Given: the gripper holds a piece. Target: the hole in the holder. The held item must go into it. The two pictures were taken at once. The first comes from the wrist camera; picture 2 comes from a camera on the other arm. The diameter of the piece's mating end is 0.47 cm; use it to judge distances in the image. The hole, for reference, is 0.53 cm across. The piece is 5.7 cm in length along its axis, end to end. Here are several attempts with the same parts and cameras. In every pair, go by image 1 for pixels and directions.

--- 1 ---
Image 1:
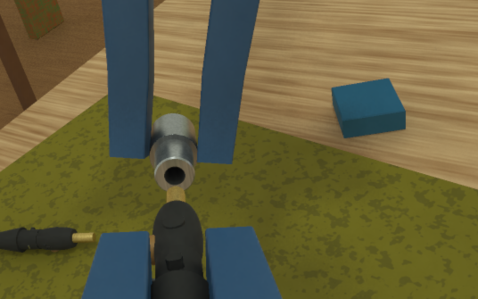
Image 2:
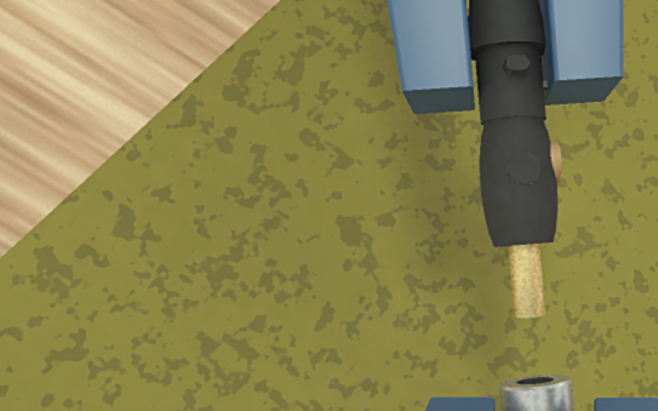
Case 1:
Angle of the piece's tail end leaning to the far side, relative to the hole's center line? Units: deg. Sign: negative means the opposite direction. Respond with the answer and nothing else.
0
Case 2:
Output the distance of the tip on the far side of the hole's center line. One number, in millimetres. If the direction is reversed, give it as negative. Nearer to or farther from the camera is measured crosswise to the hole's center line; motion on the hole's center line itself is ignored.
0.0

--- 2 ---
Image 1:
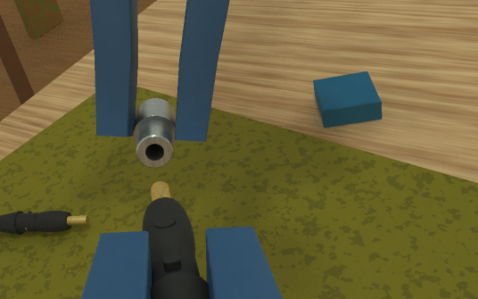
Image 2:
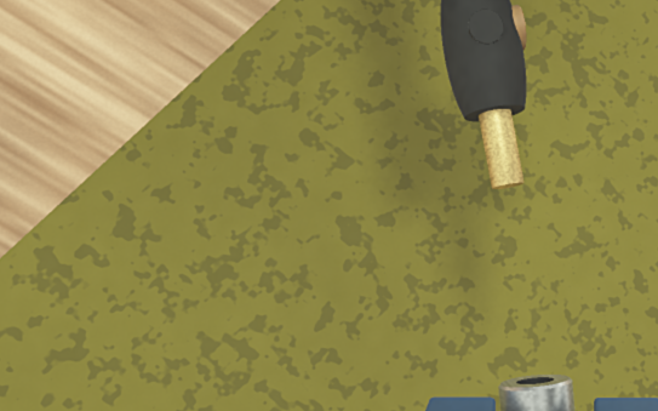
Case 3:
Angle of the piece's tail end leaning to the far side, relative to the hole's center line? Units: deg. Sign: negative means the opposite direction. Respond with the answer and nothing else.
3
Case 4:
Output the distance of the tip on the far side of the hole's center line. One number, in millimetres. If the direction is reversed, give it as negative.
-3.8

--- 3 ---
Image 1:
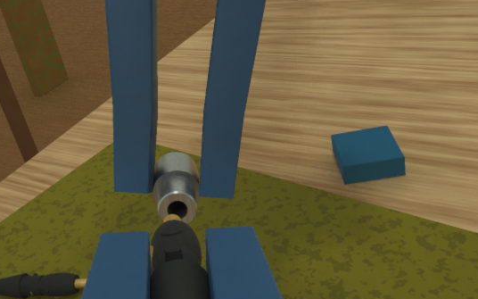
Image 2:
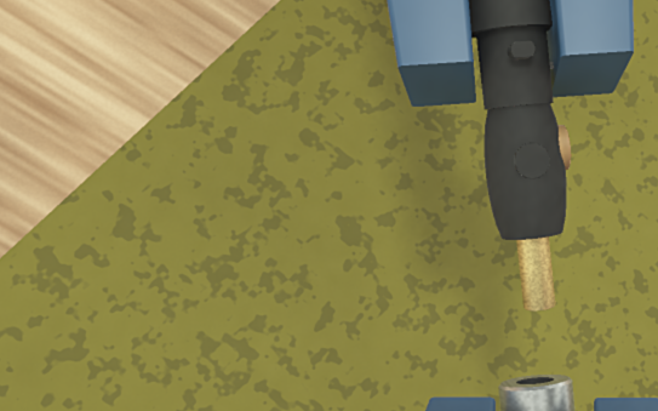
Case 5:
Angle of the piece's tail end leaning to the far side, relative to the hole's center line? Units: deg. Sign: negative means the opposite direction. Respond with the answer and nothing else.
-8
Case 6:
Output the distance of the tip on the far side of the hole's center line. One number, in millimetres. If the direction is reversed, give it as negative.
-1.9

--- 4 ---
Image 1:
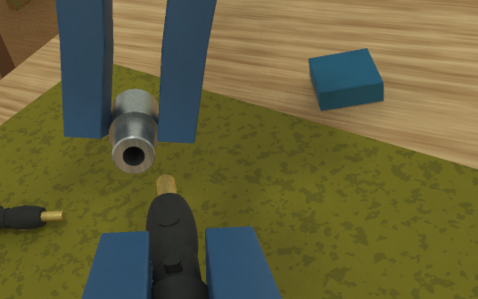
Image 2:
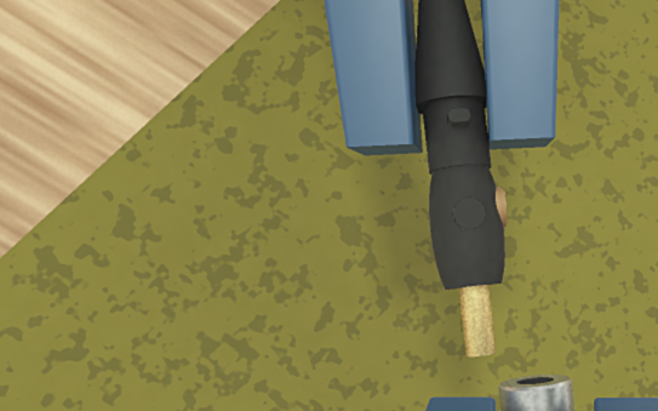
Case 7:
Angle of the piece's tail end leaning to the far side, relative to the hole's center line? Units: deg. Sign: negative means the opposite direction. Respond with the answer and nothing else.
3
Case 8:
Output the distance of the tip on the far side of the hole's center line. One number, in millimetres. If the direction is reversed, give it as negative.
5.3
